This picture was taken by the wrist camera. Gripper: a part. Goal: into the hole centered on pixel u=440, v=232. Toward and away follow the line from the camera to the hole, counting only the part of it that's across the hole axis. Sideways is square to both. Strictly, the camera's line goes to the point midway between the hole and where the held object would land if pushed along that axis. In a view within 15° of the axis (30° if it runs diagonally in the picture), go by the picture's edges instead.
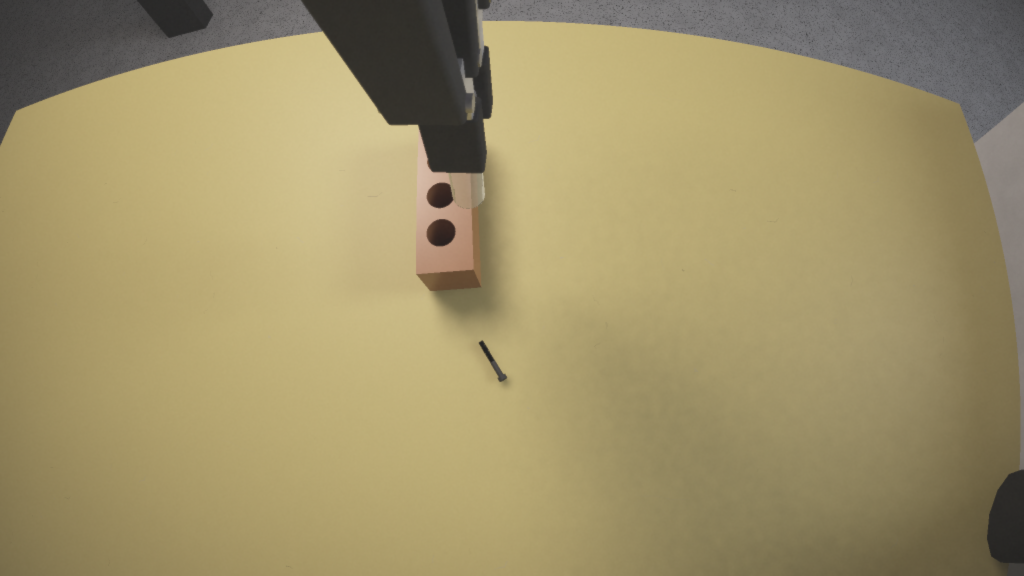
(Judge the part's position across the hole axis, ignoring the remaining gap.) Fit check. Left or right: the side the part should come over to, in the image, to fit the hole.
Left
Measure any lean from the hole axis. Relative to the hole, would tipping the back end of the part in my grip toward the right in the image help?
No
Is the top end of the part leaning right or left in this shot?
Right.
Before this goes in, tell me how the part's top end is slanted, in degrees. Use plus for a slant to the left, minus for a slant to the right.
-5°
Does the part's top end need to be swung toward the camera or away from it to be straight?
The top end needs to be swung toward the camera.
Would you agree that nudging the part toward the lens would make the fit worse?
Yes
